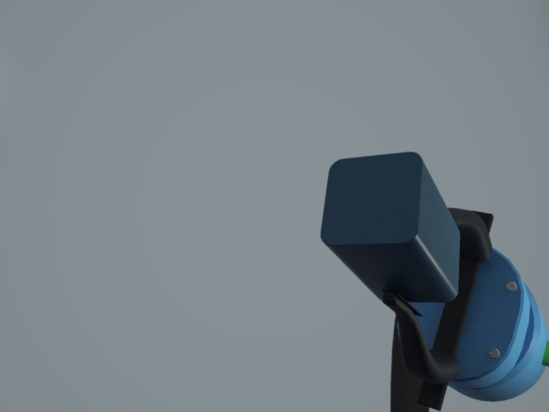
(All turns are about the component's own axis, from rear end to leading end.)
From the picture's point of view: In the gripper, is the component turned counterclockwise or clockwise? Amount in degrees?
14 deg counterclockwise
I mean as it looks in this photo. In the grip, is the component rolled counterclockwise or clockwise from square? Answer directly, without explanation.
Counterclockwise
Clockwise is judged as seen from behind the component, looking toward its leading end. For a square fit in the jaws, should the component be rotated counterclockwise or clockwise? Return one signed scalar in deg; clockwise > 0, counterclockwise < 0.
-14
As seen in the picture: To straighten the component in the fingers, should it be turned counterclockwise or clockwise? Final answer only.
Clockwise
